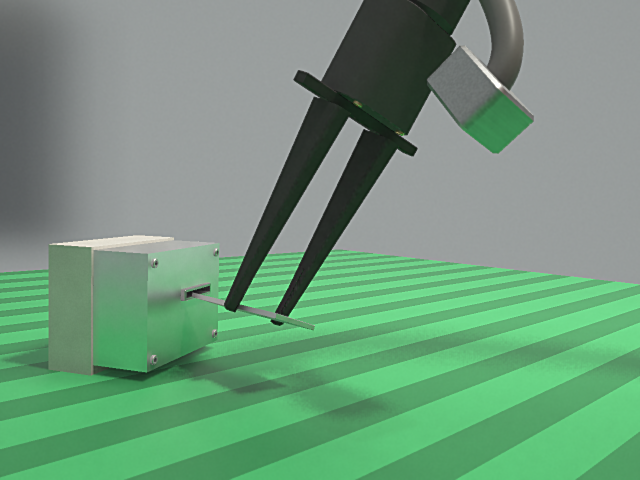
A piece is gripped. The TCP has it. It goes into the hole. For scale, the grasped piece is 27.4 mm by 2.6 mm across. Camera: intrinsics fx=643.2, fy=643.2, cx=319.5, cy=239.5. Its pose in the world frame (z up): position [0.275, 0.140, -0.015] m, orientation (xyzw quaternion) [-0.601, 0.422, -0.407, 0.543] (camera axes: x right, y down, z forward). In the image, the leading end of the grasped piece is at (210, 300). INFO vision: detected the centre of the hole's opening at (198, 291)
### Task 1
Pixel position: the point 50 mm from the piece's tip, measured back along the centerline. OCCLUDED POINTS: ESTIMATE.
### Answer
(261, 313)
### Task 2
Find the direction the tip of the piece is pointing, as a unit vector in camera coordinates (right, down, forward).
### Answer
[-0.67, -0.07, 0.74]
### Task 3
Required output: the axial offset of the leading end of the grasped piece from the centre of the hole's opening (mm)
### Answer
8 mm
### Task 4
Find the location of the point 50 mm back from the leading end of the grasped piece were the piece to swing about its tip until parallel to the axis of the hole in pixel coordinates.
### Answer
(289, 307)
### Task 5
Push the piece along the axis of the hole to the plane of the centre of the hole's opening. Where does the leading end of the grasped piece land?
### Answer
(198, 299)
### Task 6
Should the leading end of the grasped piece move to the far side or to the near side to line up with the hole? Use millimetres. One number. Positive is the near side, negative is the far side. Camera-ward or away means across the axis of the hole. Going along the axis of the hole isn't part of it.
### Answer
+1
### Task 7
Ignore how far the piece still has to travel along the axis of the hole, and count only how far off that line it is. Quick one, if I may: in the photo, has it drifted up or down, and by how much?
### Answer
Down, 5 mm
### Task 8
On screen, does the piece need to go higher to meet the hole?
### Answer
Yes
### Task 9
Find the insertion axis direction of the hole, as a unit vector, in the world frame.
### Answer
[0.00, 1.00, 0.00]
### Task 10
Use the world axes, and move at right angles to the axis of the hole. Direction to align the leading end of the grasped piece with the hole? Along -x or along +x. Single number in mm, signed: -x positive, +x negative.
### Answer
0
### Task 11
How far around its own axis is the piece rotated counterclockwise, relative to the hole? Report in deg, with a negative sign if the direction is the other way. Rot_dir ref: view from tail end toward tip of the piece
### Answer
-20
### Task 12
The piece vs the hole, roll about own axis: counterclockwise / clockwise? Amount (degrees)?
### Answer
clockwise, 20 degrees
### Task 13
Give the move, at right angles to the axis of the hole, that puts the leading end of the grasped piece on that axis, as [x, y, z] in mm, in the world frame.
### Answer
[-0.2, 0.0, 4.7]
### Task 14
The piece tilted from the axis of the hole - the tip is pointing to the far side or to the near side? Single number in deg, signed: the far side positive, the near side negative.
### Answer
+29
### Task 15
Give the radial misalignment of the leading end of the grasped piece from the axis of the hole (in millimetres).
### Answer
5 mm
